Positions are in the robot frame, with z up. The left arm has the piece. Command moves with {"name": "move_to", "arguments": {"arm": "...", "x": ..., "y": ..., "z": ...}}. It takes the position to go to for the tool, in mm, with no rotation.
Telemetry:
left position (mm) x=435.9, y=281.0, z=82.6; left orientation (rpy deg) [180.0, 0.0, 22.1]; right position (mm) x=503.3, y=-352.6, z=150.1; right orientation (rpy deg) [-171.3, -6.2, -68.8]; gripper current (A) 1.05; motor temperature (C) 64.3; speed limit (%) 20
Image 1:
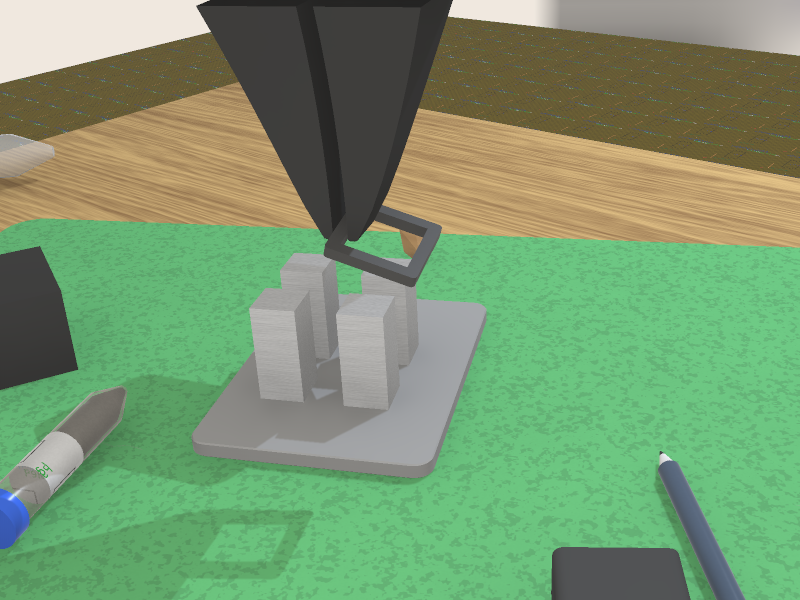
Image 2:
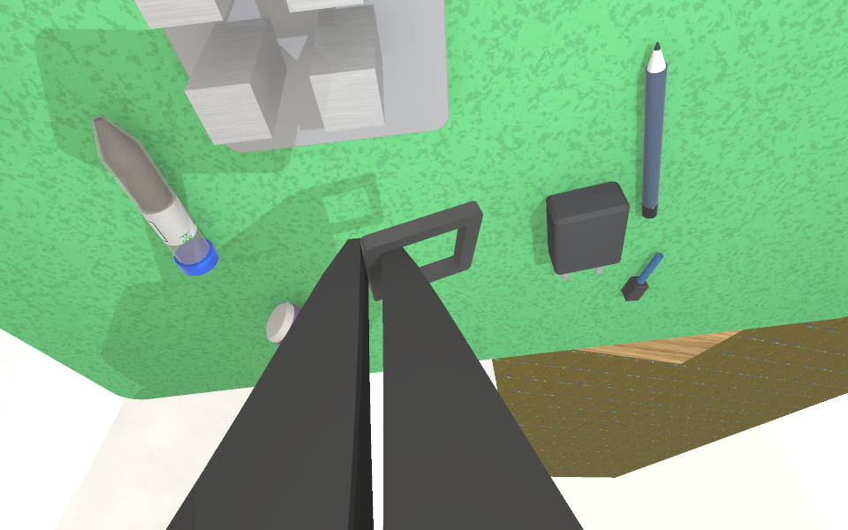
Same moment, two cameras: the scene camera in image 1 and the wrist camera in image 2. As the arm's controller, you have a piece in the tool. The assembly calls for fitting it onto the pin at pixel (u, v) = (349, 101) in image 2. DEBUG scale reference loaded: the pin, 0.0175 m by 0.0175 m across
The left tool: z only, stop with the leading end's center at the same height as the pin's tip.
{"name": "move_to", "arguments": {"arm": "left", "x": 435.9, "y": 281.0, "z": 47.6}}

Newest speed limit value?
20%
